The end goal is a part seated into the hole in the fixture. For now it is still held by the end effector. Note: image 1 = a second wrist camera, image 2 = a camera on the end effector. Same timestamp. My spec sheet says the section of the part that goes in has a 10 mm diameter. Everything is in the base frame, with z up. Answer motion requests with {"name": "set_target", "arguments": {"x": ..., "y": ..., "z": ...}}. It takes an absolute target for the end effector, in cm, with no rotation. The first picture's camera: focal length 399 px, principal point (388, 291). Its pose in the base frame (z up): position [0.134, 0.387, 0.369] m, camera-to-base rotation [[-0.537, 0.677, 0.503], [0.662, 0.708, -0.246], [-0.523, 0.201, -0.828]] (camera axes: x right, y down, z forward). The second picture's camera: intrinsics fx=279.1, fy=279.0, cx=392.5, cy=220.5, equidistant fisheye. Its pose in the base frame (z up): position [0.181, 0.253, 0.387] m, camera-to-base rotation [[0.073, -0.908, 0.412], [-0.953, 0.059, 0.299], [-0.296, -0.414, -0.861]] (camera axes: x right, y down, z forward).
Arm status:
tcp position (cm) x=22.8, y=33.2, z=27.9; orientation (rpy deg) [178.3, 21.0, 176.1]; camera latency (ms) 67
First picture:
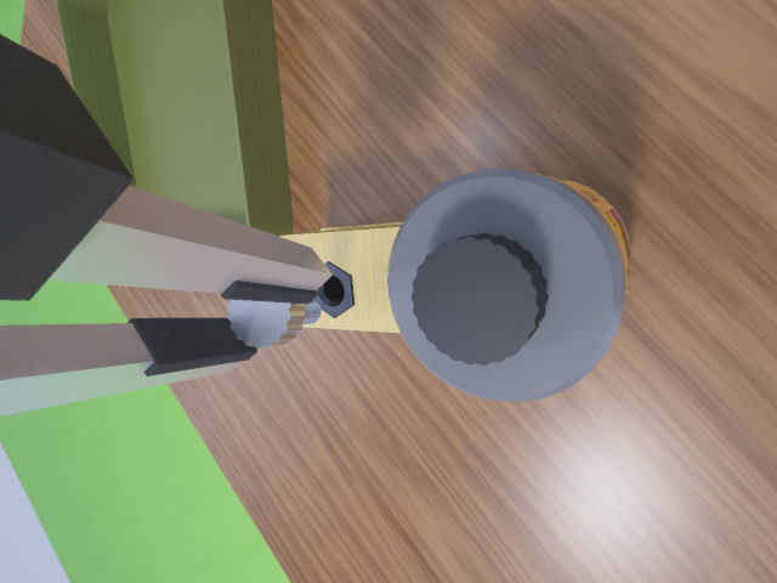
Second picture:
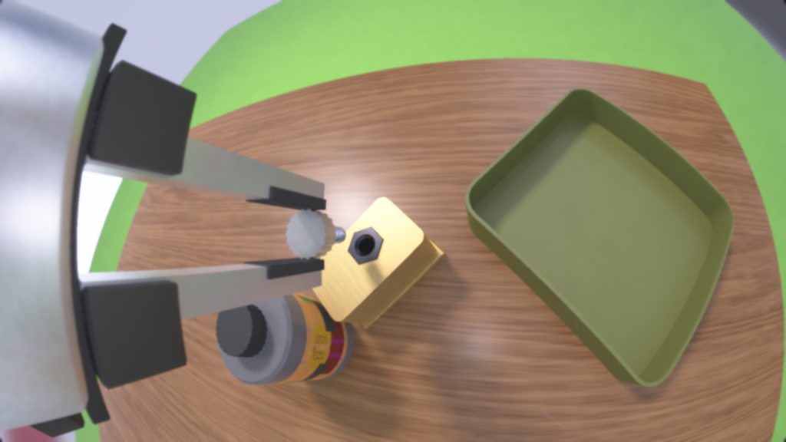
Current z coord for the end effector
27.9 cm
